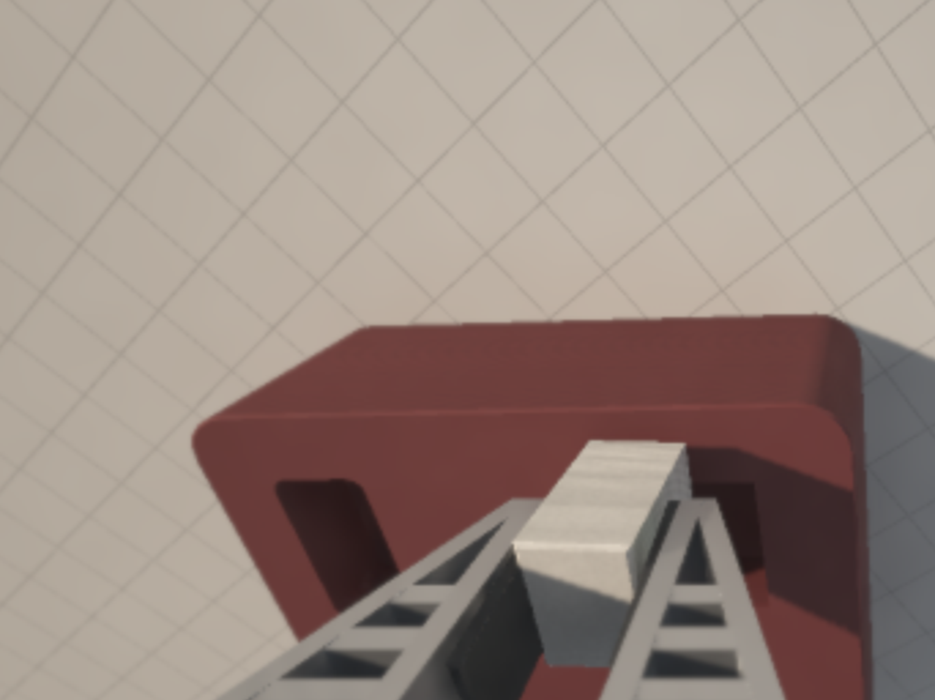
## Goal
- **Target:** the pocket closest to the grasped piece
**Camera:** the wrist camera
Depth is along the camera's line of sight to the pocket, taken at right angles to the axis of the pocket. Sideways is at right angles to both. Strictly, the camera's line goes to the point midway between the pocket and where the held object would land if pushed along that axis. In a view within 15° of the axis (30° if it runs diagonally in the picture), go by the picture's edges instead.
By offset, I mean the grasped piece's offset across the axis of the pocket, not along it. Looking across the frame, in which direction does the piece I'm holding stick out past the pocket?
To the left.
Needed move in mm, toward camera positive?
-7.6 mm
